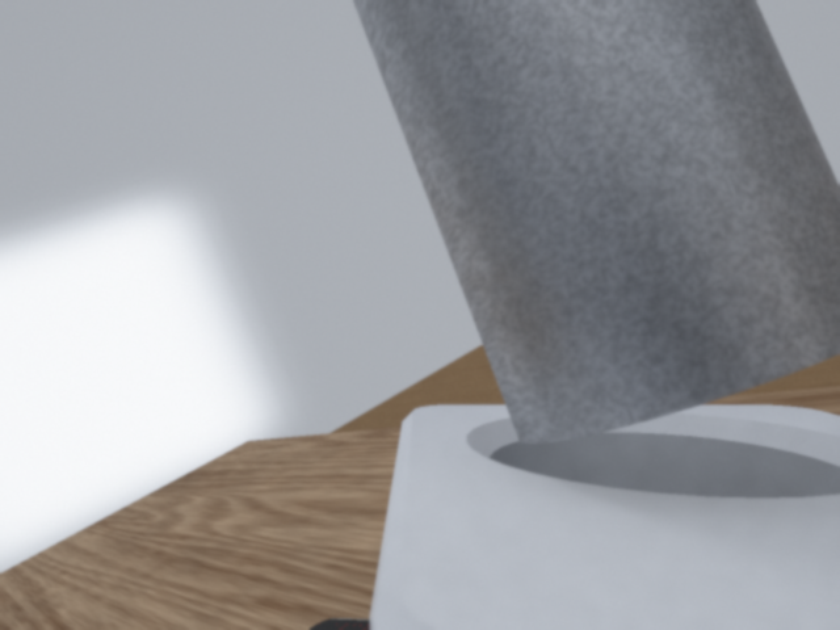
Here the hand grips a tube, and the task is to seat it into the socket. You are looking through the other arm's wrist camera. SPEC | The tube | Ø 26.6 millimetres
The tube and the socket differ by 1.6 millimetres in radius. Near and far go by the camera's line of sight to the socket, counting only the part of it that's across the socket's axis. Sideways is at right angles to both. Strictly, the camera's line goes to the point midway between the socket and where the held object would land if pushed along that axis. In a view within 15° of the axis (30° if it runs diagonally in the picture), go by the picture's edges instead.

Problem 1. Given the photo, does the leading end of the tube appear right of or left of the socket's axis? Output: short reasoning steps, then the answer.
Tip at [689, 378], socket at [662, 441]
Gap along the axis ≈ 6.3 mm
Pushed straight in, it lands at [688, 464]
Its miss has a component of 26.4 px right
Scale that way ≈ 13.43 px/mm
Offset = 26.4 / 13.43 = 2.0 mm
Answer: Right
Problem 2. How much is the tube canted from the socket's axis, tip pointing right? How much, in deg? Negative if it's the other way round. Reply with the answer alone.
21
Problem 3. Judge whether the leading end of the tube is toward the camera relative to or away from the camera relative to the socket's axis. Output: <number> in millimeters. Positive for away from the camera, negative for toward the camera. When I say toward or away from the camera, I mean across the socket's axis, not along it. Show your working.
Tip at [689, 378], socket at [662, 441]
Gap along the axis ≈ 6.3 mm
Pushed straight in, it lands at [688, 464]
Its miss has a component of 21.1 px toward the camera
Scale that way ≈ 2.56 px/mm
Offset = 21.1 / 2.56 = 8.2 mm
Answer: -8.2
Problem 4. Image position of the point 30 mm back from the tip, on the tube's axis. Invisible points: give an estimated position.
[541, 16]
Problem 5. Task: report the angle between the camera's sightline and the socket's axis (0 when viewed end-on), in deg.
79 degrees
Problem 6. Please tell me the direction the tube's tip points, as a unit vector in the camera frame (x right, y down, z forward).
[0.34, 0.93, -0.10]
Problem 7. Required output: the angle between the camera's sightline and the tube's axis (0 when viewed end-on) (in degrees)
83 degrees
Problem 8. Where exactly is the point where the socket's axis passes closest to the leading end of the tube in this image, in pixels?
[663, 368]
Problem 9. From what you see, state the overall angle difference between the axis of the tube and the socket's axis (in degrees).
21 degrees
